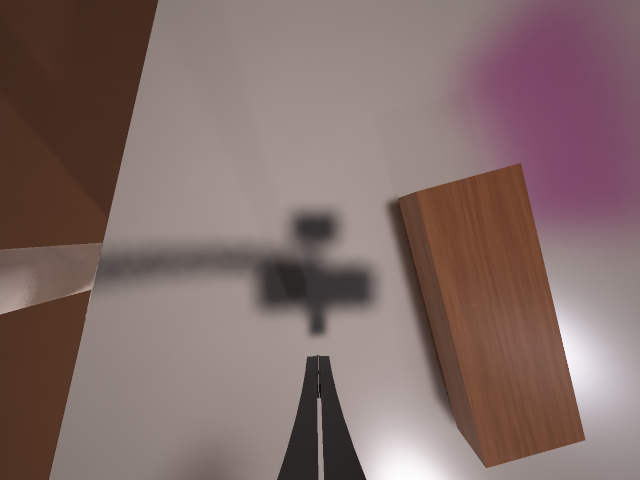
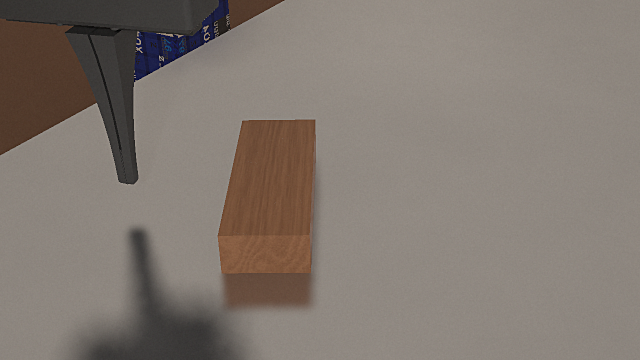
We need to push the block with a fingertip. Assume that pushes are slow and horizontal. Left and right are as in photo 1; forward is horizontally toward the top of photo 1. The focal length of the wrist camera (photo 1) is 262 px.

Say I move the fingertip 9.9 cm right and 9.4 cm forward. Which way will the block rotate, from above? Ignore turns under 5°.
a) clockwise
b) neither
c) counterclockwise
a

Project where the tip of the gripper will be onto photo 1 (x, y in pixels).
[513, 177]

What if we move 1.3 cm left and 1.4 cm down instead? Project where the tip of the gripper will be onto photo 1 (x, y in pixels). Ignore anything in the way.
[295, 348]

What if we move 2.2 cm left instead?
[274, 361]

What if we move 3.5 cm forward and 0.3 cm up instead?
[318, 294]

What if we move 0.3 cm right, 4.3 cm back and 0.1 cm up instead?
[323, 441]

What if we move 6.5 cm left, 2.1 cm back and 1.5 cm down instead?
[204, 384]

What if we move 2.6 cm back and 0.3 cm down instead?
[318, 407]

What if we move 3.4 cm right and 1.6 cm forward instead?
[385, 329]

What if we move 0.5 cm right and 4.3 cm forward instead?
[328, 278]
